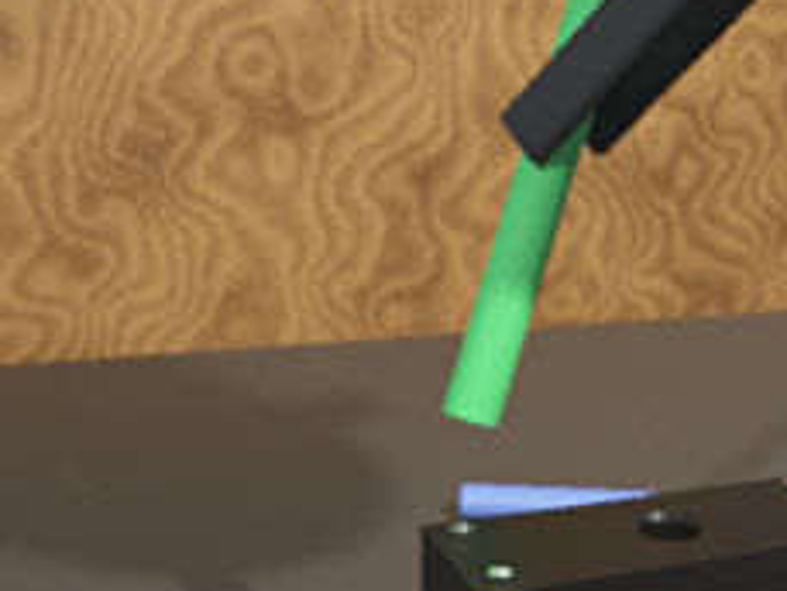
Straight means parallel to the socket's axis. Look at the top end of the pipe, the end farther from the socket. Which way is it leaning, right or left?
Right
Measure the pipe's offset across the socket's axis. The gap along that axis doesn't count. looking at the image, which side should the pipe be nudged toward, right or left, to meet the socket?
right
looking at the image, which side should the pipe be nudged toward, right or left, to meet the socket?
right
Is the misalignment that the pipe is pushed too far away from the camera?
Yes
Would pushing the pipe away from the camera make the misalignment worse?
Yes
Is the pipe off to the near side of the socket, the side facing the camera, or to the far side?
far
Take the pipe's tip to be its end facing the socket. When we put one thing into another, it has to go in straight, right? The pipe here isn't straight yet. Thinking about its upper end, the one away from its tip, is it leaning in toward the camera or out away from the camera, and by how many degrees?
Out away from the camera, 14 degrees.
